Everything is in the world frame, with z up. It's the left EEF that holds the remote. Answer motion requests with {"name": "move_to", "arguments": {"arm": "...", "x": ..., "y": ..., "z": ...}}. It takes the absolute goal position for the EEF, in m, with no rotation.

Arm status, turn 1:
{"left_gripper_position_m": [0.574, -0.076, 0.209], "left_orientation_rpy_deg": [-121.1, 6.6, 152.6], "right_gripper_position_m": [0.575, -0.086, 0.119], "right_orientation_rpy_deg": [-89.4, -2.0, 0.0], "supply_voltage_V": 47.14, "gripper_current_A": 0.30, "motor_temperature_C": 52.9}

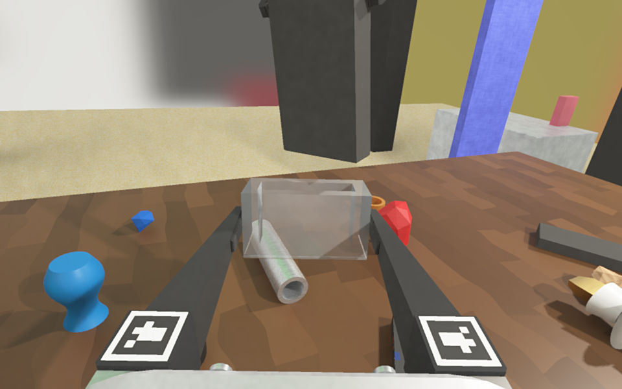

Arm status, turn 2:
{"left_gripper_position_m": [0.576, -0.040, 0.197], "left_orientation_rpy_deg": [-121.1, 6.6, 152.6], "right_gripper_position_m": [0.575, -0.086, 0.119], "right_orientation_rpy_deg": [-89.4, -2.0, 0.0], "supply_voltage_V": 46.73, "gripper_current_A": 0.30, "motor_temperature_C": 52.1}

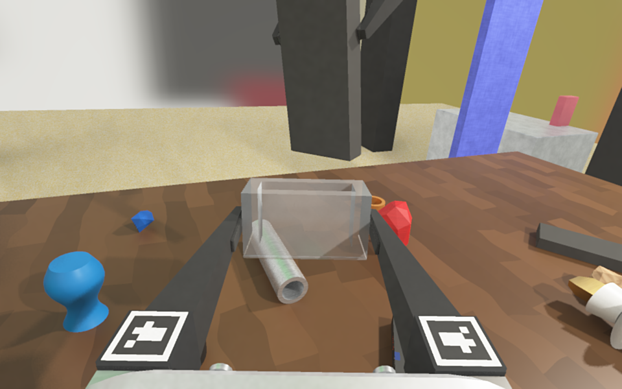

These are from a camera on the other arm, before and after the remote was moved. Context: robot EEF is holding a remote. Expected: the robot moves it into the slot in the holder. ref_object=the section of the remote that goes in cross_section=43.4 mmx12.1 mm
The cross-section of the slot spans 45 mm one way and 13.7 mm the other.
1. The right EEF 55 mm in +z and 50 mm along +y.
{"name": "move_to", "arguments": {"arm": "right", "x": 0.575, "y": -0.036, "z": 0.174}}
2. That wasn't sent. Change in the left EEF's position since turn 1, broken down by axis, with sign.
[0.002, 0.036, -0.012]
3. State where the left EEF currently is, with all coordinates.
[0.576, -0.040, 0.197]
